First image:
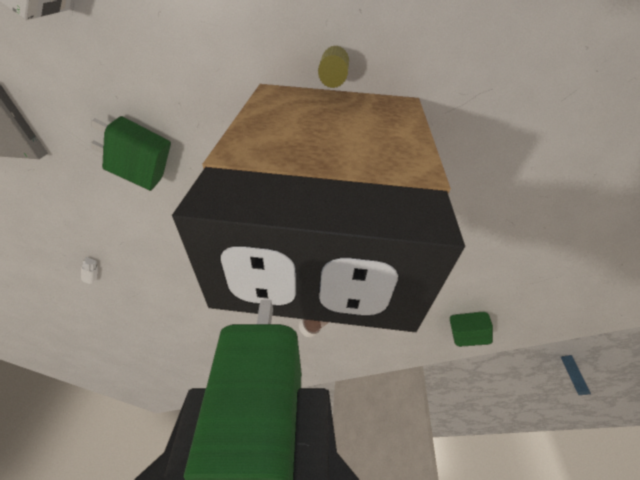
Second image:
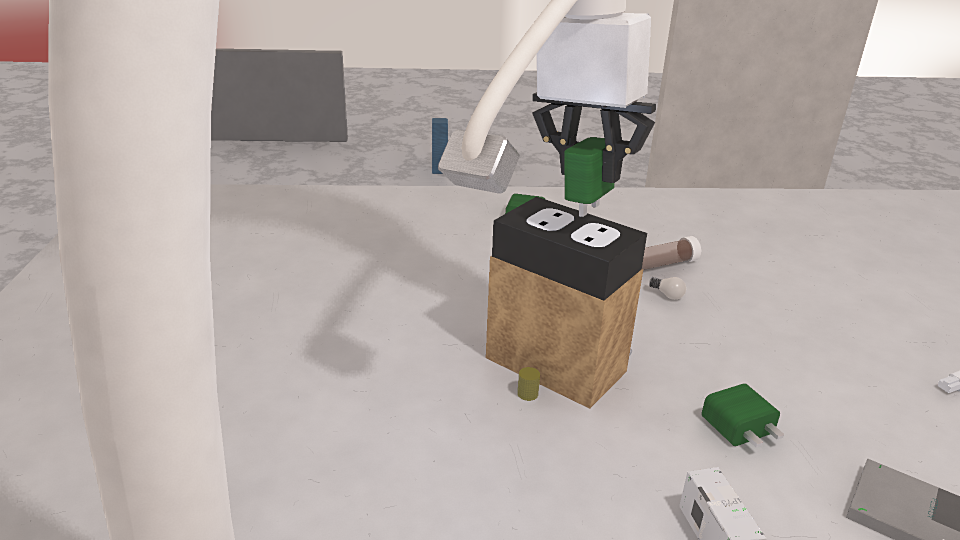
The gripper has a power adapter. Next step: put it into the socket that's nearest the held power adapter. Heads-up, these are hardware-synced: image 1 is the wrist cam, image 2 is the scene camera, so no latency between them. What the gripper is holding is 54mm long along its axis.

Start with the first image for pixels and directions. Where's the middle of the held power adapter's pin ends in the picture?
(270, 318)
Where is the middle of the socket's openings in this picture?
(259, 279)
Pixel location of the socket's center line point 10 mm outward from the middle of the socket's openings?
(254, 297)
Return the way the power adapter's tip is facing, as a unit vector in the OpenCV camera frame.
[0.00, -0.71, 0.70]
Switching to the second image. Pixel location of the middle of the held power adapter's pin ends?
(589, 210)
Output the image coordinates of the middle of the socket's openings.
(595, 234)
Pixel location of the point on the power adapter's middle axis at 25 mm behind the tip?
(589, 181)
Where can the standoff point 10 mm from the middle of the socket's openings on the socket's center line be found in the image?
(597, 223)
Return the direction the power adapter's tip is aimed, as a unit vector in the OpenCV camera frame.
[0.05, 0.89, 0.44]
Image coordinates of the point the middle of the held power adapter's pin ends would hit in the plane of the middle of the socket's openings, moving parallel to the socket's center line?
(587, 230)
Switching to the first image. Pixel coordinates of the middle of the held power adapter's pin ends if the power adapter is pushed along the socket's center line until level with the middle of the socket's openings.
(279, 282)
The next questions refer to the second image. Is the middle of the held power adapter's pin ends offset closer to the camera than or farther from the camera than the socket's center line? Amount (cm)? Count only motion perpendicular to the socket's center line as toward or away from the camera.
0.50 cm farther
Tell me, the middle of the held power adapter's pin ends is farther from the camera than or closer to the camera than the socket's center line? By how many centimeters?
0.50 cm farther
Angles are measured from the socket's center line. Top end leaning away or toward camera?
away
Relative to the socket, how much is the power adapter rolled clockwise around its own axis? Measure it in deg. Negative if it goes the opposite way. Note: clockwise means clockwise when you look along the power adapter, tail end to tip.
-3
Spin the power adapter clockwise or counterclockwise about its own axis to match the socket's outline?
Clockwise
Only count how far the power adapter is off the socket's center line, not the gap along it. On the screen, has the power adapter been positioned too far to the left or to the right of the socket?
It has been positioned too far to the left.
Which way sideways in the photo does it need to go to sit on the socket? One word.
right
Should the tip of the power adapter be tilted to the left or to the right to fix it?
The tip should be tilted to the left.
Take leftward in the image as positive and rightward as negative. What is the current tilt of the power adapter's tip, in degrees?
-5°
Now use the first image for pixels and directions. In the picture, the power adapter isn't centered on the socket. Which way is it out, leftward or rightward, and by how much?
Rightward, 8.7 mm
